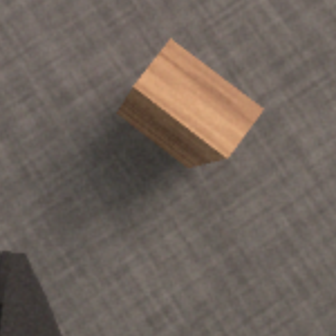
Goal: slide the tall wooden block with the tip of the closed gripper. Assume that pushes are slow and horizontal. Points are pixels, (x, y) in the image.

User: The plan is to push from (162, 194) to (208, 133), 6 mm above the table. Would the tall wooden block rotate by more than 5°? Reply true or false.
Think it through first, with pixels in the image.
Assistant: In the image, it goes mostly up.
The center of mass is at (180, 111). Projected to the push's height, it's at (168, 120).
The push's line passes right of the center of mass.
Pushing up, right of the center of mass, turns it counterclockwise.
Answer: true
